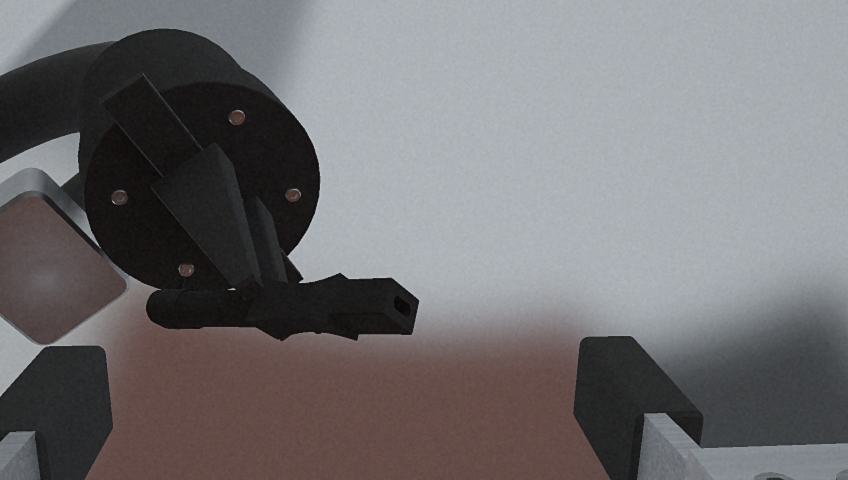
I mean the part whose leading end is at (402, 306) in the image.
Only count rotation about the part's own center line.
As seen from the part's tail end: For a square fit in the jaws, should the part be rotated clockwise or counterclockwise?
Counterclockwise

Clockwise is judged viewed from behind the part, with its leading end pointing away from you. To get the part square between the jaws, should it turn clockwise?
No
